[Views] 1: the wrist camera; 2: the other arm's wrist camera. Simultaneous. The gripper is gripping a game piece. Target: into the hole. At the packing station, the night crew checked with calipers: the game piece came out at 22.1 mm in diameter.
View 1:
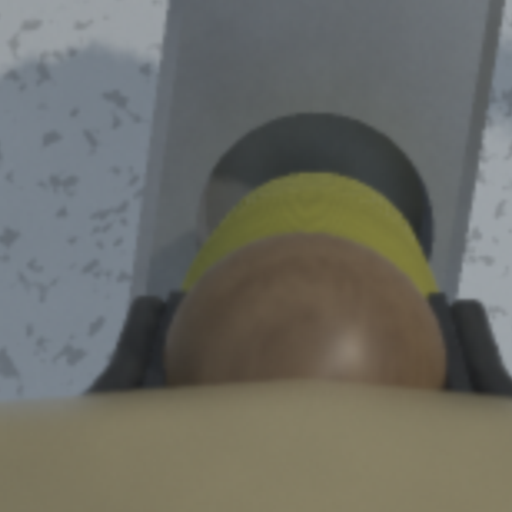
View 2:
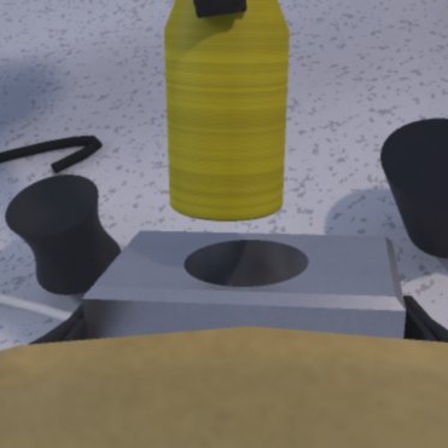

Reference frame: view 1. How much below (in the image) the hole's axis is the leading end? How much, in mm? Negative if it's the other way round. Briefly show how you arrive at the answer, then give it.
Leading end at [314, 282], hole at [314, 231]
Gap along the axis ≈ 11.9 mm
Pushed straight in, it lands at [313, 265]
Its miss has a component of 33.5 px toward the bottom of the picture
Scale that way ≈ 9.33 px/mm
Offset = 33.5 / 9.33 = 3.6 mm
=> 3.6
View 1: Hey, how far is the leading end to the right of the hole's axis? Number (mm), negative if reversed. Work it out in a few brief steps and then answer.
Leading end at [314, 282], hole at [314, 231]
Gap along the axis ≈ 11.9 mm
Pushed straight in, it lands at [313, 265]
Its miss has a component of 0.6 px to the left
Scale that way ≈ 9.42 px/mm
Offset = 0.6 / 9.42 = 0.1 mm
=> -0.1
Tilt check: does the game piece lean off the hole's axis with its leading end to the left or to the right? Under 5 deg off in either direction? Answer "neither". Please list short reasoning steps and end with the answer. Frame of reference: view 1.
Leading end at [314, 282]
50 mm back along its center line: [305, 364]
If it were straight, that would be at [315, 391]
The difference has a component of 10.5 px to the left
At about 13.89 px/mm, that's 10.5 / 13.89 = 0.8 mm
Its rear end leans asin(0.8 / 50) = 1° that way, so its leading end points to the right
=> neither
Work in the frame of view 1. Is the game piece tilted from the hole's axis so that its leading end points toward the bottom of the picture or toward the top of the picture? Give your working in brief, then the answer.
Leading end at [314, 282]
50 mm back along its center line: [305, 364]
If it were straight, that would be at [315, 391]
The difference has a component of 27.5 px toward the top of the picture
At about 13.6 px/mm, that's 27.5 / 13.6 = 2.0 mm
Its rear end leans asin(2.0 / 50) = 2° that way, so its leading end points toward the bottom of the picture
=> down
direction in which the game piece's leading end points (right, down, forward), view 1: [0.04, -0.12, 0.99]
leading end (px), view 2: [226, 204]
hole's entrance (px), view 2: [246, 261]
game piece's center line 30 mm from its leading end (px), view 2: [227, 40]
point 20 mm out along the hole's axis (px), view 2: [243, 163]
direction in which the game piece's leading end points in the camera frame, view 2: [-0.02, 0.91, 0.40]
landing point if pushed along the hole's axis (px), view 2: [228, 261]
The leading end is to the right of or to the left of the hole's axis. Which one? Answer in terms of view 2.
left
